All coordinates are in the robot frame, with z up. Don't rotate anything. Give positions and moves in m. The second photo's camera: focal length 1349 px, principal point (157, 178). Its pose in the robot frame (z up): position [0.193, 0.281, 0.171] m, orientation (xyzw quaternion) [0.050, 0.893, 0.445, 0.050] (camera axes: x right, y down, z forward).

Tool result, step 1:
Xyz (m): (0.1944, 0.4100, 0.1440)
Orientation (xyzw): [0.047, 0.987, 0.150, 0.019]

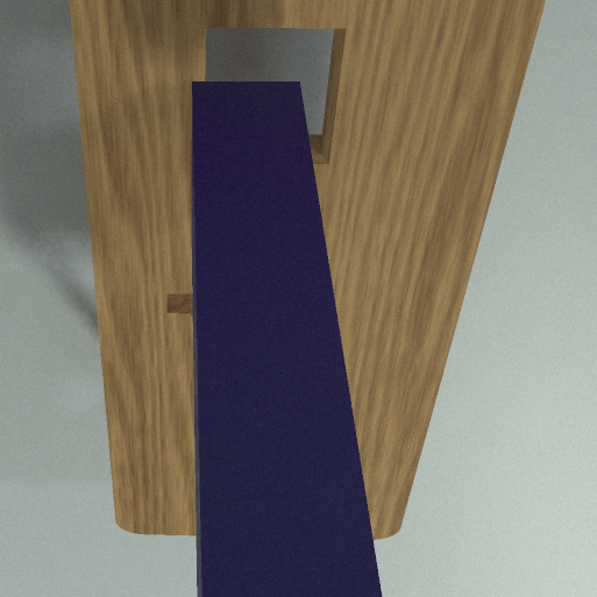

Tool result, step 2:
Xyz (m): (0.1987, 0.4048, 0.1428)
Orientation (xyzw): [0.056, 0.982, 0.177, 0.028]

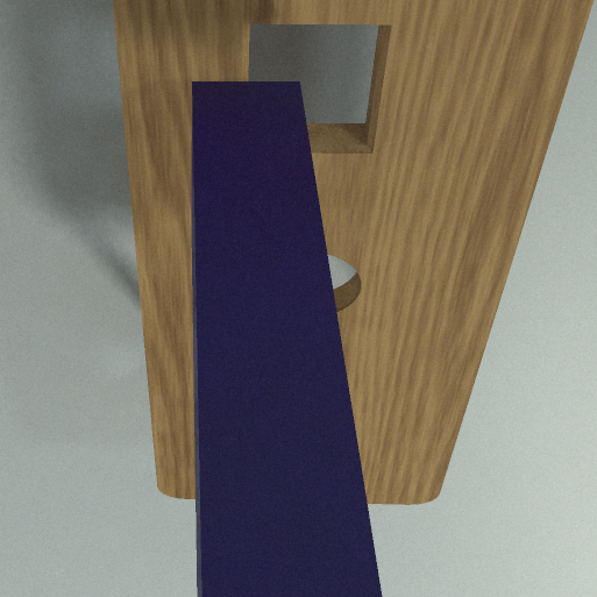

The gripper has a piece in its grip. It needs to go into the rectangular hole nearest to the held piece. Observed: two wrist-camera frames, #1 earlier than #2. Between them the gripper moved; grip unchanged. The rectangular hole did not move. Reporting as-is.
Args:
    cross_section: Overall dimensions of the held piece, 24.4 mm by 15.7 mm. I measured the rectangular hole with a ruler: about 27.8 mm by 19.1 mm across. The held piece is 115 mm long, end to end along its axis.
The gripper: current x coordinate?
0.1987
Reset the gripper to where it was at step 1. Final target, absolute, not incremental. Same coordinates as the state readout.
(0.1944, 0.4100, 0.1440)
